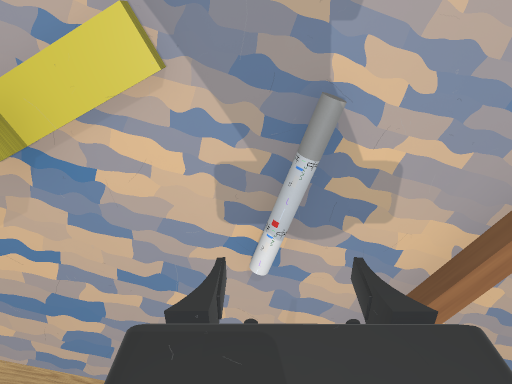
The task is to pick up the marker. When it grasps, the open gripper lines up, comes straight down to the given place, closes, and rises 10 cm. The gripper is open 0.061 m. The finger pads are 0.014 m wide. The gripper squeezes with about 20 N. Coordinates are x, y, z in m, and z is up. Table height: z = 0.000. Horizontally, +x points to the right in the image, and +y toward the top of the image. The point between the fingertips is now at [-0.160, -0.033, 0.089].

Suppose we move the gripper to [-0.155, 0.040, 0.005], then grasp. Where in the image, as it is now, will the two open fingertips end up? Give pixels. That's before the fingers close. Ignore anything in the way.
[241, 84] and [341, 83]

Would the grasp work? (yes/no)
no

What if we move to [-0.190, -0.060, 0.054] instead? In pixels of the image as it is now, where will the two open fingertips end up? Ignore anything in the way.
[184, 264] and [283, 264]

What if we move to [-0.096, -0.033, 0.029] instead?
[334, 207] and [430, 207]
